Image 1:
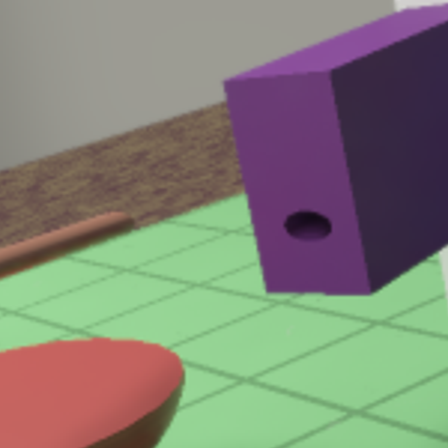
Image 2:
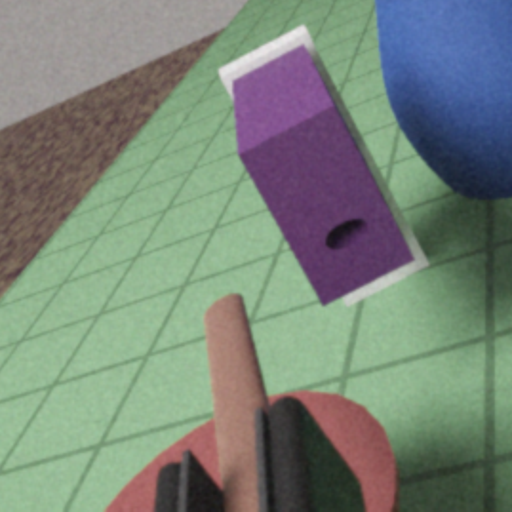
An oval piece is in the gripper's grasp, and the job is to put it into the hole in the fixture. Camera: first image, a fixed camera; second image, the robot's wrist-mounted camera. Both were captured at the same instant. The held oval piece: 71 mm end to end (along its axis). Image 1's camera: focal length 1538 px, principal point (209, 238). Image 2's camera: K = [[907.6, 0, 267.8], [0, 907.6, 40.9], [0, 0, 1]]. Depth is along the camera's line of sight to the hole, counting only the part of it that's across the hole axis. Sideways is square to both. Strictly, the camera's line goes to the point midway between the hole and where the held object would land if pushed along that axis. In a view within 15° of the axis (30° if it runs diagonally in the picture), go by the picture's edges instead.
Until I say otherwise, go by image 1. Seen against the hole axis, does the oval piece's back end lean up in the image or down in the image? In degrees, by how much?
3.5° up

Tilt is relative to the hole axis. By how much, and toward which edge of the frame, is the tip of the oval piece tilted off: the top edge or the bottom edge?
3.5° toward the bottom edge

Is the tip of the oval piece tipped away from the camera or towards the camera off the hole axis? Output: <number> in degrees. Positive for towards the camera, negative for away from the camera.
-8.2

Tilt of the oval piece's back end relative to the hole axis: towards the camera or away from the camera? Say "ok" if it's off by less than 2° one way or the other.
towards

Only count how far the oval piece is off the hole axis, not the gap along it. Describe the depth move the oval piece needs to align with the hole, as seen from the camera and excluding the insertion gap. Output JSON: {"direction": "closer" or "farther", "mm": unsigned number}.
{"direction": "closer", "mm": 21.8}

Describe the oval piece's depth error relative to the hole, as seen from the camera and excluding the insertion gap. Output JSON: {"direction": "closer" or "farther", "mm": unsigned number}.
{"direction": "farther", "mm": 21.8}

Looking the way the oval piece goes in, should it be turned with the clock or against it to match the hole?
With it

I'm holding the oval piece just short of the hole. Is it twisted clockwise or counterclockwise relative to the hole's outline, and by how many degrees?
Counterclockwise, 4.9 degrees.
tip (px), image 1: (114, 225)
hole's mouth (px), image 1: (307, 226)
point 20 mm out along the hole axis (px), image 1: (238, 264)
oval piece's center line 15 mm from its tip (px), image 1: (60, 243)
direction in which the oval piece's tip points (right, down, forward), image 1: [0.52, -0.20, 0.83]
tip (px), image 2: (223, 309)
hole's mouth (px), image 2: (346, 234)
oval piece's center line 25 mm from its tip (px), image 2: (233, 363)
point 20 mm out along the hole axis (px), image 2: (362, 278)
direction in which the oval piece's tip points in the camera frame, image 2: [-0.11, -0.05, 0.99]
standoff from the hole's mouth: 19.2 mm
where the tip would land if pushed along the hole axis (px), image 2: (222, 263)
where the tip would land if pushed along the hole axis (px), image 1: (183, 192)
